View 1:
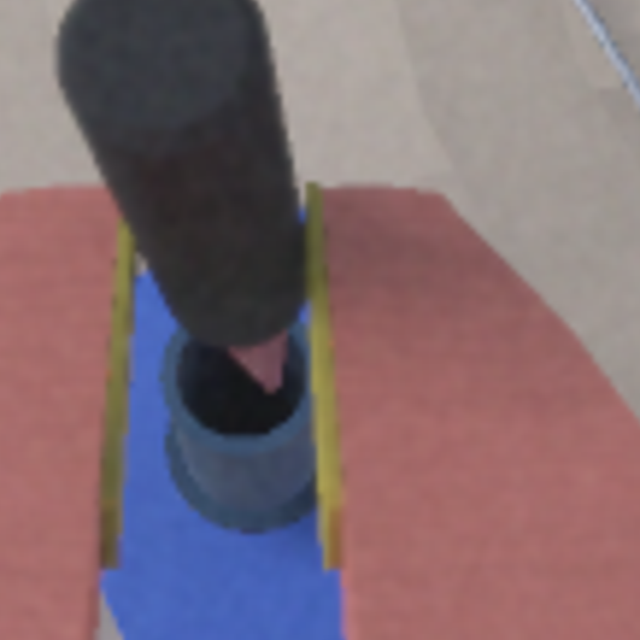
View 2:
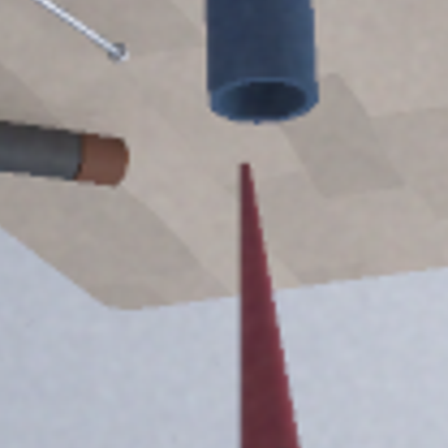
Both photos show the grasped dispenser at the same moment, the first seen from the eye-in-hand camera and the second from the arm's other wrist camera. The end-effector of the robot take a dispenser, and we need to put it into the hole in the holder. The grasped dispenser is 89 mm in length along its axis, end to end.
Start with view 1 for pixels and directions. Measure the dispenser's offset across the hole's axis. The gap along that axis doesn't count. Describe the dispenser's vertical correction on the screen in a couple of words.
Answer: Move it up
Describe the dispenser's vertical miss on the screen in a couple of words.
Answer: Too far down
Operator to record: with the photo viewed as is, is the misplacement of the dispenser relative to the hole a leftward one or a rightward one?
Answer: Rightward
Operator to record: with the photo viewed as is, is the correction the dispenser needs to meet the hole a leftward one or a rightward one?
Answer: Leftward
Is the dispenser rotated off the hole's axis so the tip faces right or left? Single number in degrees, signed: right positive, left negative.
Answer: 3
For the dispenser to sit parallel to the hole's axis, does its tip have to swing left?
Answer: yes
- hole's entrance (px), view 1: (241, 374)
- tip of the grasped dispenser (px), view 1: (271, 381)
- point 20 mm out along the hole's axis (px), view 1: (234, 329)
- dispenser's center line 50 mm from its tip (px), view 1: (224, 240)
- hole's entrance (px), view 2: (263, 100)
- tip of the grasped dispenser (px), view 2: (244, 164)
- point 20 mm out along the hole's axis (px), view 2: (269, 240)
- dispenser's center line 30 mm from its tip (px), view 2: (264, 386)
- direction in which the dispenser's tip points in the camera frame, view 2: [-0.09, -0.96, 0.26]
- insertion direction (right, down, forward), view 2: [-0.05, -0.96, 0.26]
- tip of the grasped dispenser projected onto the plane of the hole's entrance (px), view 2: (241, 93)
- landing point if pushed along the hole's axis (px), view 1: (273, 401)
